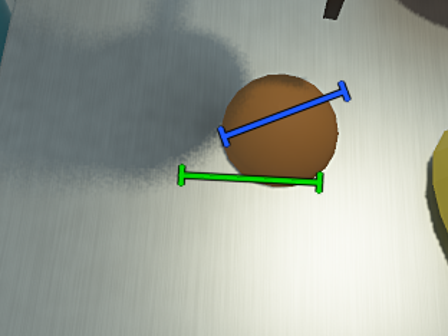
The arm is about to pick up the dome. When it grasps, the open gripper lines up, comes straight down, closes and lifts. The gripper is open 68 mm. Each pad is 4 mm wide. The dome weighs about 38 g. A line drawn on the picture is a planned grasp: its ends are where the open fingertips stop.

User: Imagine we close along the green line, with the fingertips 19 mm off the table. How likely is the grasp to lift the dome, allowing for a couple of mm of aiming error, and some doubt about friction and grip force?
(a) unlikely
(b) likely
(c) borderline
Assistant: a
